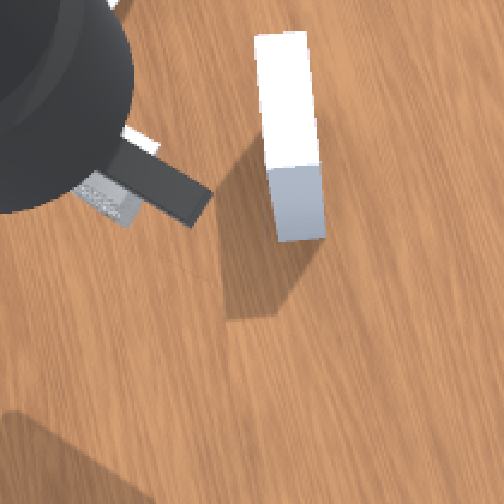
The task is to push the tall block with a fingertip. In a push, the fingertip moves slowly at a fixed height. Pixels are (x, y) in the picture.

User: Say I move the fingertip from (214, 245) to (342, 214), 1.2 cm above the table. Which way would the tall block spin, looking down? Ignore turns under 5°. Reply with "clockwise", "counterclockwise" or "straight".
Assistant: counterclockwise
